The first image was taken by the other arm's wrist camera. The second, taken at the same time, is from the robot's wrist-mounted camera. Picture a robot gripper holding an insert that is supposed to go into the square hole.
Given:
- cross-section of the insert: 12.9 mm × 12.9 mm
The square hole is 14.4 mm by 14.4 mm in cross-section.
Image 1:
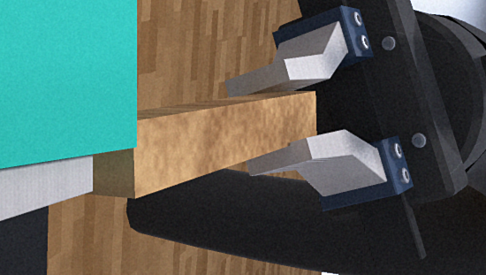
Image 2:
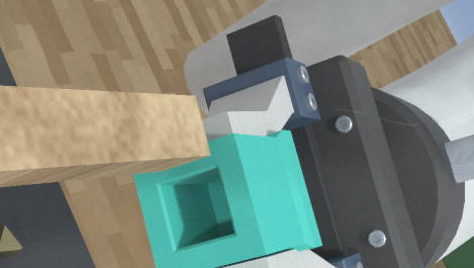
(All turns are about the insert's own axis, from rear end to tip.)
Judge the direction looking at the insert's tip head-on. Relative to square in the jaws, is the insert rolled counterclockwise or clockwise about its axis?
Clockwise
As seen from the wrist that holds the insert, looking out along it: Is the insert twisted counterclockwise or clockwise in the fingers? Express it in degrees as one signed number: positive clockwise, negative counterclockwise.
-16.7
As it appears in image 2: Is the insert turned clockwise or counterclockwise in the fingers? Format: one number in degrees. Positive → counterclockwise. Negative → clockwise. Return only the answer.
16.7
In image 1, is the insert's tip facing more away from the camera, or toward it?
Toward
